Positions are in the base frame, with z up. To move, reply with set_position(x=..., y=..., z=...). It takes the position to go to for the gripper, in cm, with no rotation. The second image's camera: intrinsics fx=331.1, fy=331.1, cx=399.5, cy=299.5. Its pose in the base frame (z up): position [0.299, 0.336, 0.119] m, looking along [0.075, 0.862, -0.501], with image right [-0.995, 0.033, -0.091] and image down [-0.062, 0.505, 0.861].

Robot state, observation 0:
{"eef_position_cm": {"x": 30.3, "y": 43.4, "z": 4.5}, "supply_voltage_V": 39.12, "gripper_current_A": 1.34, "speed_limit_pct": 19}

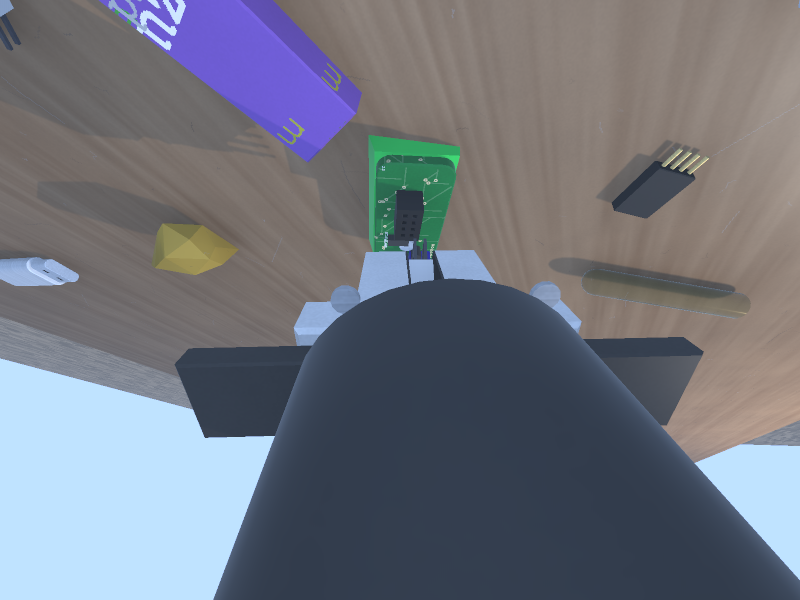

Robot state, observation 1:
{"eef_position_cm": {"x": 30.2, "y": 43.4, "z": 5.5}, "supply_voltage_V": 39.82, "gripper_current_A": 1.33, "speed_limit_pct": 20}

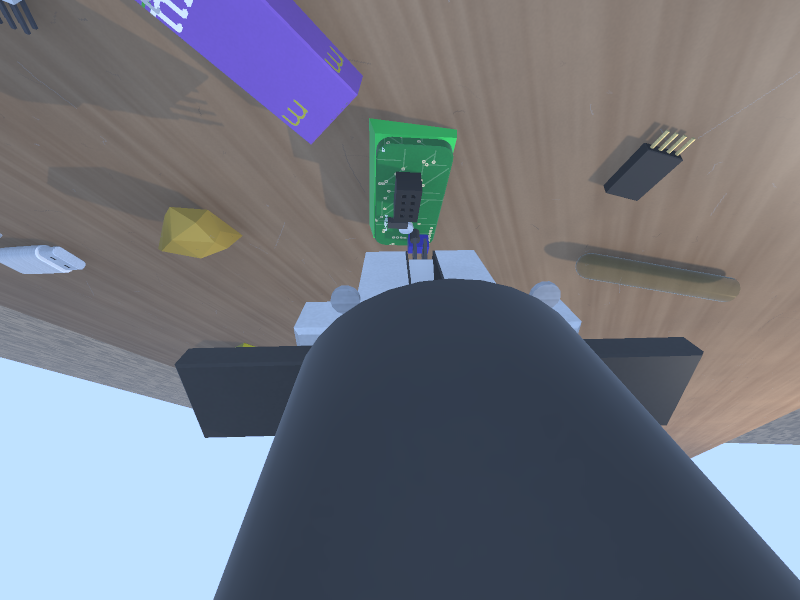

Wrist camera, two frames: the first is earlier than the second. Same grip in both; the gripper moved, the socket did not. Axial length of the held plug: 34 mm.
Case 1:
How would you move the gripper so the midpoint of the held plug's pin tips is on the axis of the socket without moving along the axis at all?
set_position(x=30.5, y=43.4, z=5.5)
